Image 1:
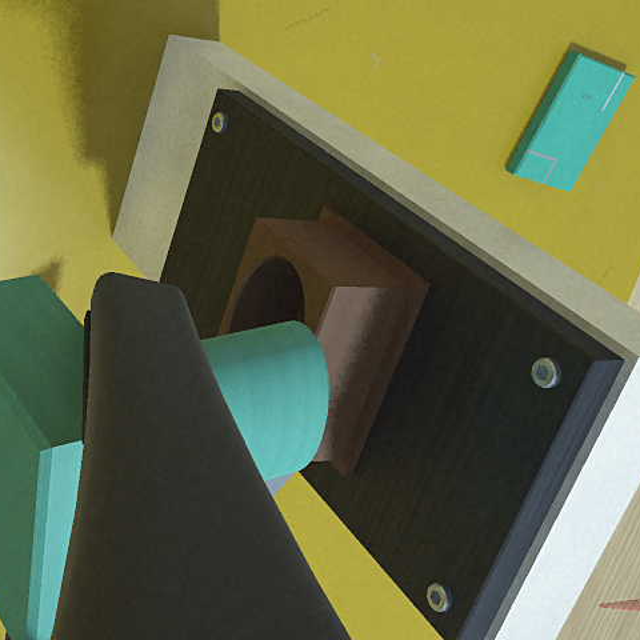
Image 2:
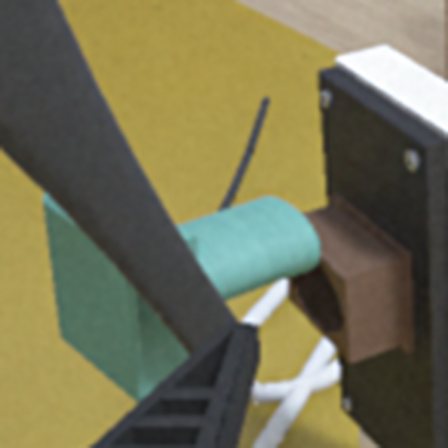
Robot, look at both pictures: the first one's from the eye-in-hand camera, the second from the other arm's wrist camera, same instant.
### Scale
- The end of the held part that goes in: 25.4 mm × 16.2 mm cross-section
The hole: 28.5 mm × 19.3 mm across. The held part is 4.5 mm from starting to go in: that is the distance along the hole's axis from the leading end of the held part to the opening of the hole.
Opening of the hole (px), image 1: (261,338)
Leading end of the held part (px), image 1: (297,395)
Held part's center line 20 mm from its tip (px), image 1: (183,424)
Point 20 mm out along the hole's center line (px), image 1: (156,338)
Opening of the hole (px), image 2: (314,290)
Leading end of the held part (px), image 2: (290,231)
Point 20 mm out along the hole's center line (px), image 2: (237,316)
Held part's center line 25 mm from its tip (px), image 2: (198,264)
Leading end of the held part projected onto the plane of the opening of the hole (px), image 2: (307,226)
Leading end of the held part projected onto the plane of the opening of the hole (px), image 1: (321,395)
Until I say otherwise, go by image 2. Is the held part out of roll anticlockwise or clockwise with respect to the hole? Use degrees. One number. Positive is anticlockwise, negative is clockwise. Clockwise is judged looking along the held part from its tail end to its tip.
0
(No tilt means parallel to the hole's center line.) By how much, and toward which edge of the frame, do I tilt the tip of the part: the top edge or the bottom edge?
2° toward the bottom edge
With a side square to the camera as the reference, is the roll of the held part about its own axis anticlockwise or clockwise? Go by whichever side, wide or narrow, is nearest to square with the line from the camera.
Clockwise
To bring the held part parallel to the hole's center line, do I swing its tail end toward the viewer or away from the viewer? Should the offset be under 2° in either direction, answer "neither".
Away
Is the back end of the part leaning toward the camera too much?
Yes
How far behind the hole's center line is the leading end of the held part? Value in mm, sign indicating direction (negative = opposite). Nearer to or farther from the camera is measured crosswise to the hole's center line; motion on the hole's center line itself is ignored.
-9.0
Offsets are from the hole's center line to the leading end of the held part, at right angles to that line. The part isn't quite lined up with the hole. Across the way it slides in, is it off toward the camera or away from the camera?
toward
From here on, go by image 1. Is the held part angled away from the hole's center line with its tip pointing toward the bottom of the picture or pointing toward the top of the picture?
Up
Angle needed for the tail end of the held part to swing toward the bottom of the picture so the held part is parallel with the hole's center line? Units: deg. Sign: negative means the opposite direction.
-11
